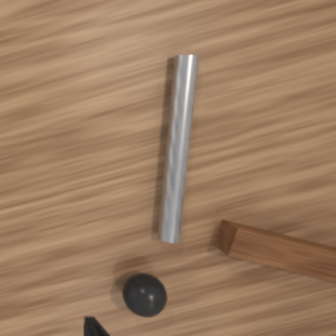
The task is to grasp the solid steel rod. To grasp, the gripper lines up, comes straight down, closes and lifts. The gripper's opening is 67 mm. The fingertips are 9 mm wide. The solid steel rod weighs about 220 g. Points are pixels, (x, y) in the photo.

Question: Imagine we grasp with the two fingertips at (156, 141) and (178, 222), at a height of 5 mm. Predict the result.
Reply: A finger hits the solid steel rod on the way in.
